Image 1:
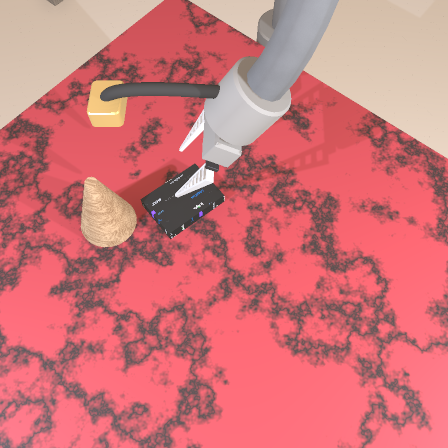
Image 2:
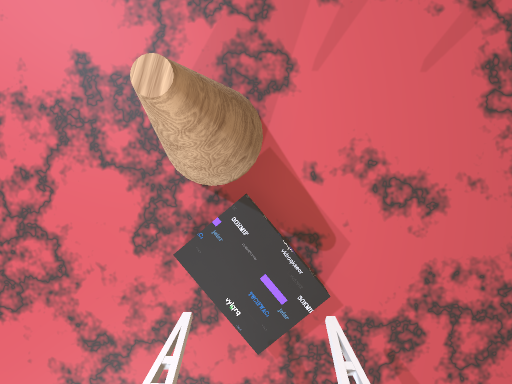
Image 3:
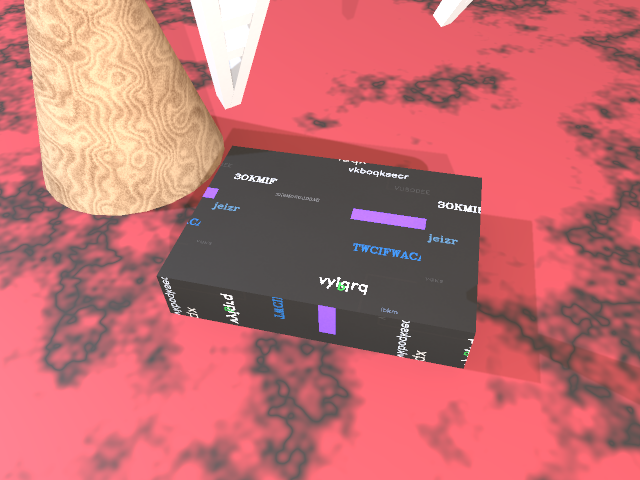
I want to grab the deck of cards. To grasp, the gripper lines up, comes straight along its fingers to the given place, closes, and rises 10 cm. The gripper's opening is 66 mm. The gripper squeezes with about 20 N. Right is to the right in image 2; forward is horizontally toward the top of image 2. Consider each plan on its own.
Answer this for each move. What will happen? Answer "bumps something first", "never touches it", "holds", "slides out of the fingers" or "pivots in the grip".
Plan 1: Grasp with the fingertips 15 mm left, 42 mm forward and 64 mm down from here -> slides out of the fingers
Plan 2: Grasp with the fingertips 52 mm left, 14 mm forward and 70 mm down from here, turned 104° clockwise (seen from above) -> slides out of the fingers
